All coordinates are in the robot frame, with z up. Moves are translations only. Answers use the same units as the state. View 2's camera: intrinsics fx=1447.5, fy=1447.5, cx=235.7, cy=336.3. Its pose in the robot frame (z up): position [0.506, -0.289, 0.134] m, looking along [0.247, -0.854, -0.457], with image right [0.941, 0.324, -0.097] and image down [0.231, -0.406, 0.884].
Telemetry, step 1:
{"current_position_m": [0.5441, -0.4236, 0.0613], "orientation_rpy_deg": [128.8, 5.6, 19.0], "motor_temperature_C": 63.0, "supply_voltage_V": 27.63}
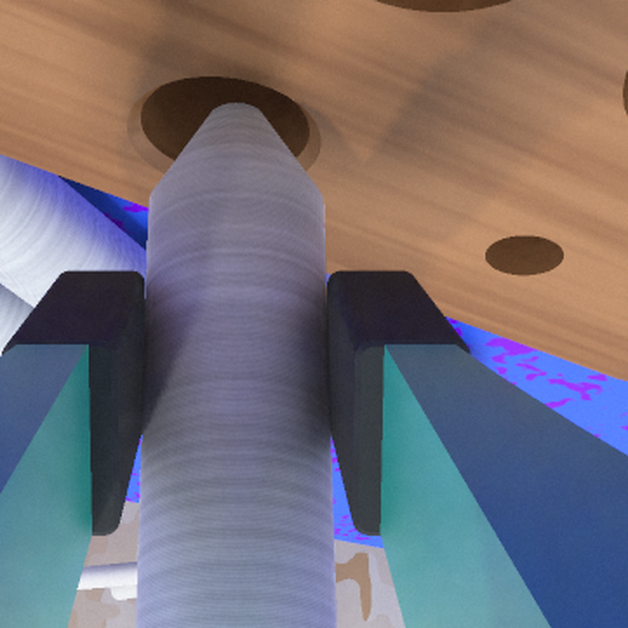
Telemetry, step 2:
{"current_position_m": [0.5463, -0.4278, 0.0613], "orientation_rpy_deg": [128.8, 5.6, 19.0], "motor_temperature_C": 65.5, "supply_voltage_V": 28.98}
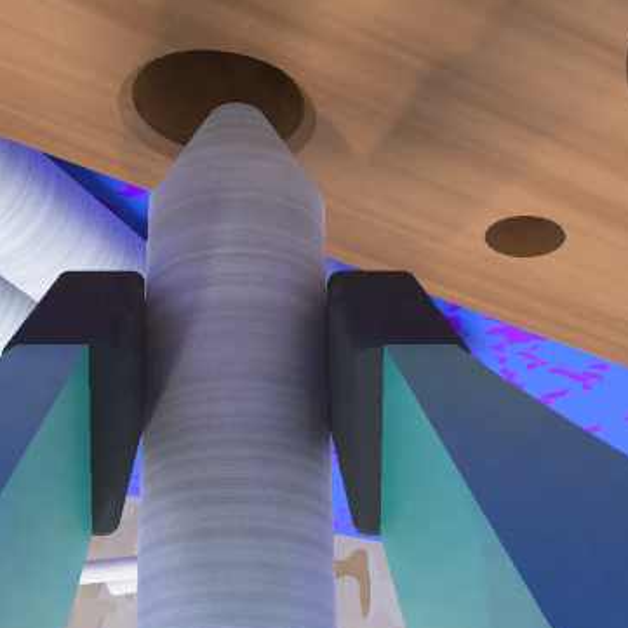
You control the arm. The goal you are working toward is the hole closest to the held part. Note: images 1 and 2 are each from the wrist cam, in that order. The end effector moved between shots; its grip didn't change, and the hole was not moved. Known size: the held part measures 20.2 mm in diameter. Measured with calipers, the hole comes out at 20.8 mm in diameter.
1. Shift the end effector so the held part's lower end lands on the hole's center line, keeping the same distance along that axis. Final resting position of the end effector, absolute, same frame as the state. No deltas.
[0.5441, -0.4285, 0.0613]
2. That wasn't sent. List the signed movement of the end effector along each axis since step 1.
[0.0022, -0.0042, 0.0000]
